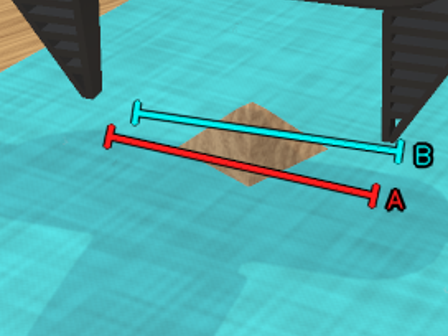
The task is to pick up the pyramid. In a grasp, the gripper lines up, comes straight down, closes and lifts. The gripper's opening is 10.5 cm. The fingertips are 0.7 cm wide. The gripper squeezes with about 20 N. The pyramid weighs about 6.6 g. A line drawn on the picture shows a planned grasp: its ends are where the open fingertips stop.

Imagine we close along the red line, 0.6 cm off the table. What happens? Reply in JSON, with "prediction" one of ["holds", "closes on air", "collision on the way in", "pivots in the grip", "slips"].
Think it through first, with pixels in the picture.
Open fingertips: (109, 136) and (374, 195)
Way in: clear.
Between the pads: nothing. They close 0.2 cm short of it.
Answer: {"prediction": "closes on air"}
